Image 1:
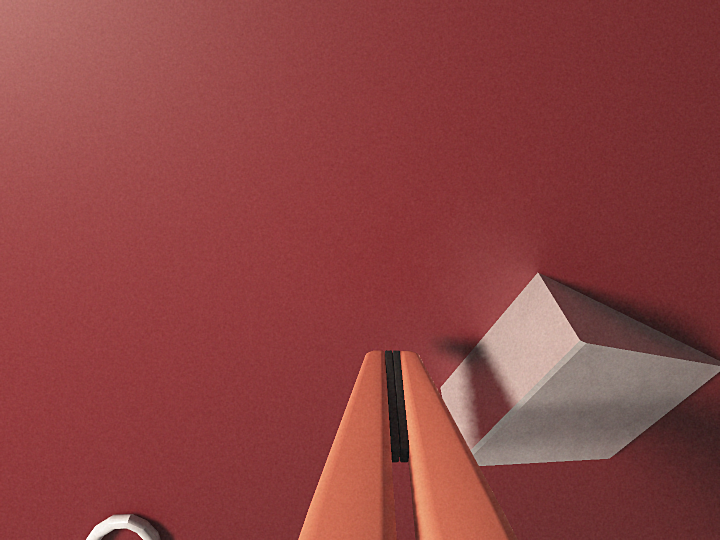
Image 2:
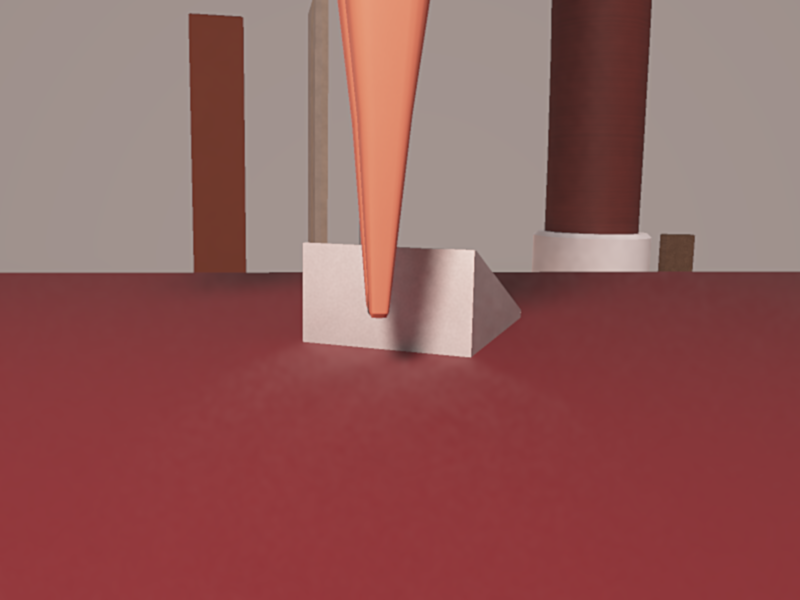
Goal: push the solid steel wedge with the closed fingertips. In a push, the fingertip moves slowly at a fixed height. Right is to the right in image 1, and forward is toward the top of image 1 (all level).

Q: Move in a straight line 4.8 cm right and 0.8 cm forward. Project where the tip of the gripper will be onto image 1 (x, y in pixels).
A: [558, 336]

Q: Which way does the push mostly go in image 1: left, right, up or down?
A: right

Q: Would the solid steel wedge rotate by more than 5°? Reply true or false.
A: true

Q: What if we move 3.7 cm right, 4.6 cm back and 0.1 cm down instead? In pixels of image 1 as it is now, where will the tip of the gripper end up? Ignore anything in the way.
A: [491, 450]

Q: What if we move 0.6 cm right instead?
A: [412, 355]

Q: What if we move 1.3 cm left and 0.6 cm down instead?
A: [350, 342]

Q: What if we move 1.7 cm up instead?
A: [395, 400]

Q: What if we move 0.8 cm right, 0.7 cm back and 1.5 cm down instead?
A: [412, 341]
